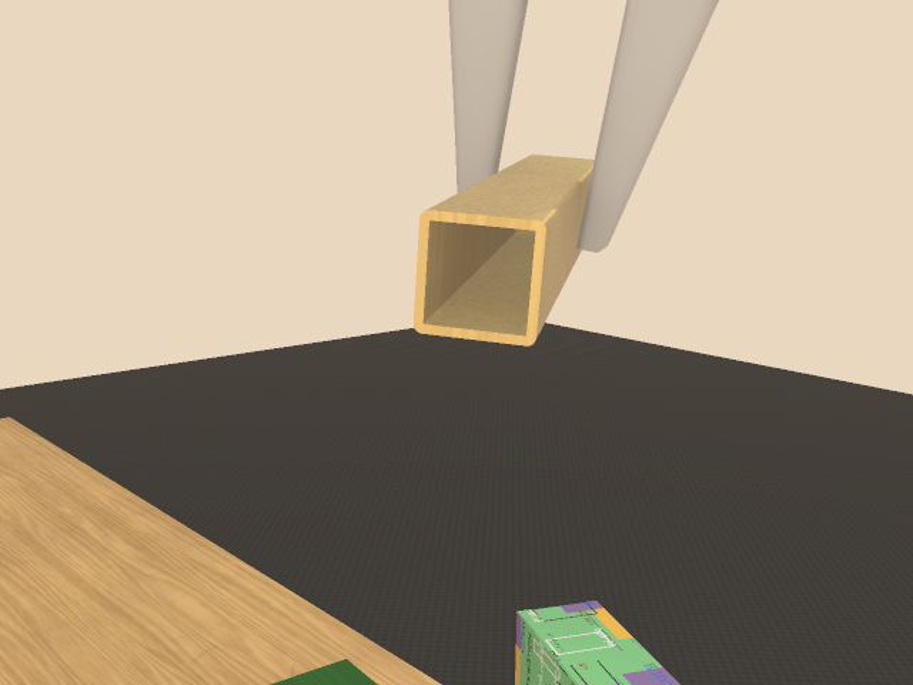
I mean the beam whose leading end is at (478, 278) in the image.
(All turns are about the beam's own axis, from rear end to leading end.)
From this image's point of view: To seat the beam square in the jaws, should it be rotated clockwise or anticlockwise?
clockwise
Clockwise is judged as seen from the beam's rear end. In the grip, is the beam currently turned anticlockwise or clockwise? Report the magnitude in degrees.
clockwise, 6°
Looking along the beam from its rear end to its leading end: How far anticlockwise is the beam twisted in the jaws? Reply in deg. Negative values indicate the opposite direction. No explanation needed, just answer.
-6
